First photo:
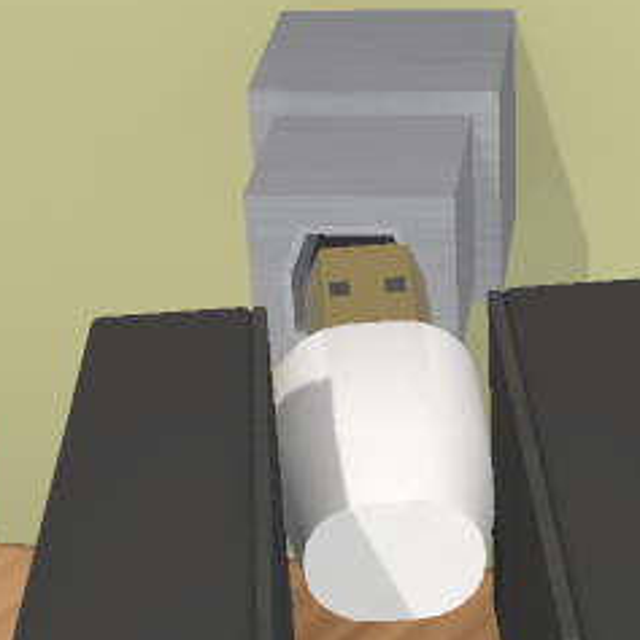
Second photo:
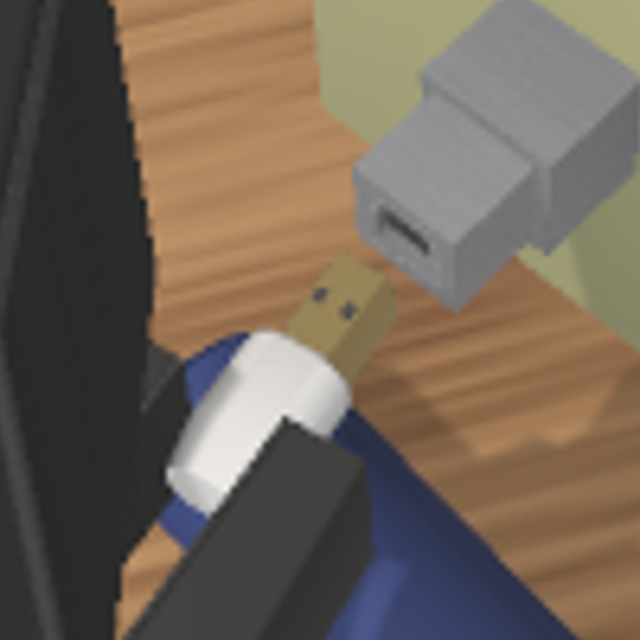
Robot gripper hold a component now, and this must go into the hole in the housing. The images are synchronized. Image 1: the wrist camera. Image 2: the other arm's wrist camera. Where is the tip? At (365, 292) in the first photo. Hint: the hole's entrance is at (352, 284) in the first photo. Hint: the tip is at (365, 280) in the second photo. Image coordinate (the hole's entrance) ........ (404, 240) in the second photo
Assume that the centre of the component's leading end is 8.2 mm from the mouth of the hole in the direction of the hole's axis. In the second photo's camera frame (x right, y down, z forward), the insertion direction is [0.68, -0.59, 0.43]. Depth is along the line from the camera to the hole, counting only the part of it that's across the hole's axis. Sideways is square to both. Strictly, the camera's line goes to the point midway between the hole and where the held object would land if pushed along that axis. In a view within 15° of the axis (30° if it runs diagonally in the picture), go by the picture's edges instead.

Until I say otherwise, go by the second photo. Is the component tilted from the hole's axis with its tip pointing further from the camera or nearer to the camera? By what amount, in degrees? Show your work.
If it were straight, the component would be seen about 69° from end-on
It's seen about 65° from end-on
Its back end leans 69 - 65 = 4° nearer to the camera, so its tip points further from the camera
Final answer: Further, 4 deg

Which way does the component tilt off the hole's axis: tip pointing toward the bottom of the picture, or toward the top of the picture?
Up

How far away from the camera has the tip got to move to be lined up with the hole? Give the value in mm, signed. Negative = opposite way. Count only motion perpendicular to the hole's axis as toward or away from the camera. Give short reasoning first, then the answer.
The second photo: tip at (365, 280), hole at (404, 240)
The first photo: tip at (365, 292), hole at (352, 284)
Let g be the gap along the axis, d the offset away from the second photo's camera, and s the offset downward in the second photo
s ≈ 0.3 mm
In the second photo it looks 5.8 mm out along the axis: 0.93 g + 0.37 d = 5.8
In the first photo it looks 0.3 mm out along the axis: 0.52 g + 0.85 d + 0.11 s = 0.3
Solving: g = 8.1 mm, d = -4.6 mm
Final answer: 4.6
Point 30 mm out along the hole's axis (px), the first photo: (280, 541)
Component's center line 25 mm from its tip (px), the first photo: (389, 514)
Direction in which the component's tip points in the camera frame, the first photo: [0.00, -0.53, 0.85]
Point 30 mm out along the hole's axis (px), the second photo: (206, 425)
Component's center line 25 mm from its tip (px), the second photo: (231, 464)
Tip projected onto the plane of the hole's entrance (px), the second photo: (418, 231)
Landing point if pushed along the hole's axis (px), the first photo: (380, 233)

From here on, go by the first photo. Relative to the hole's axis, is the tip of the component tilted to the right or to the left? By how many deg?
Left, 10 deg

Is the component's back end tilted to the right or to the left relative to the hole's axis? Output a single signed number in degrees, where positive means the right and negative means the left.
10

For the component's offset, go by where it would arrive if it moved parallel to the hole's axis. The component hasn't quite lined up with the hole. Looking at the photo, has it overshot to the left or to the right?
It has overshot to the right.

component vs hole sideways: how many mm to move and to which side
1.0 mm, left
